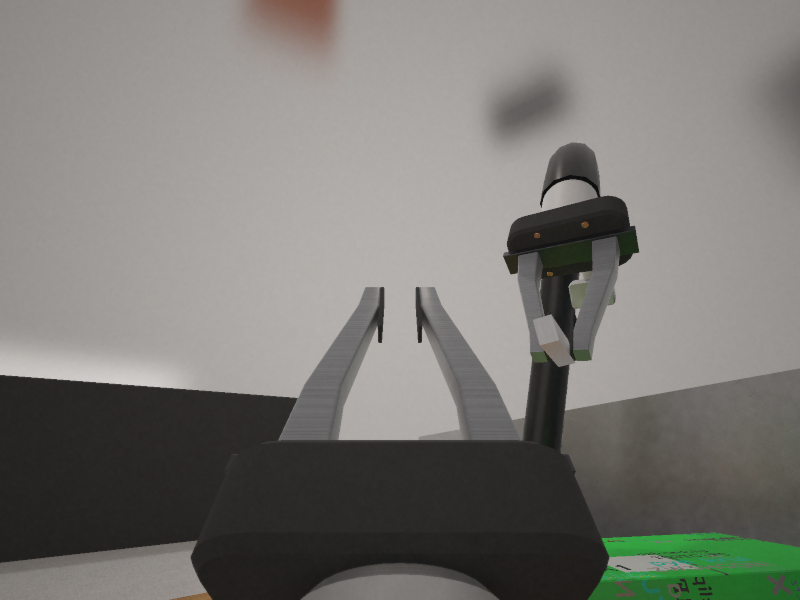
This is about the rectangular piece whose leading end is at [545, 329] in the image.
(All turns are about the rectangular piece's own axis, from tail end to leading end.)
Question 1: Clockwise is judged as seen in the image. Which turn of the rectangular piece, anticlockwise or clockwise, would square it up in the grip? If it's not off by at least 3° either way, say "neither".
clockwise
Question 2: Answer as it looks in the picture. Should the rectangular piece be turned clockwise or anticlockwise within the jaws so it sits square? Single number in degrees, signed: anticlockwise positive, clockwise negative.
-13
